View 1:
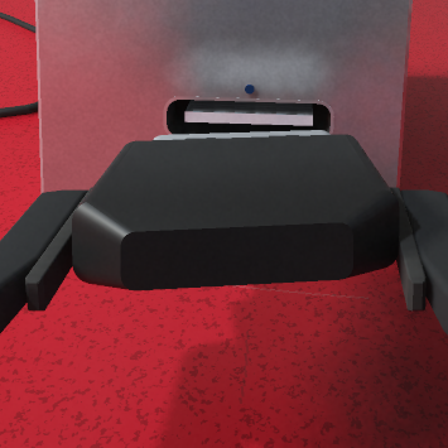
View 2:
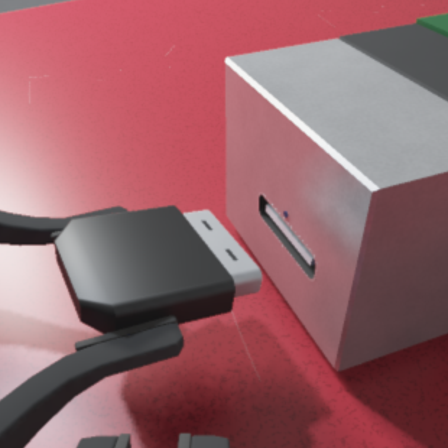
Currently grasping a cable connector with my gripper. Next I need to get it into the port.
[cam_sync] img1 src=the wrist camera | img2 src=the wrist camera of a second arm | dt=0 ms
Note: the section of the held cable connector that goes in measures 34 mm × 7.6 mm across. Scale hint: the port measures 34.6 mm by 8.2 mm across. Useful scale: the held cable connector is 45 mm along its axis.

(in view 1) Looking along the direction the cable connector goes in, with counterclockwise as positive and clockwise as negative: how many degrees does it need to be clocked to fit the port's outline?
-2°
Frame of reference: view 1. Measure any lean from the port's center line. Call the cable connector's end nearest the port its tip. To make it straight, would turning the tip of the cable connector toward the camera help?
Yes
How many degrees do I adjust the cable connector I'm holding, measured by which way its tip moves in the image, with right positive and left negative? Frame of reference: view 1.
2°
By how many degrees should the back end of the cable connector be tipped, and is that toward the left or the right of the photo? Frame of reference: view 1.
2°, toward the left.
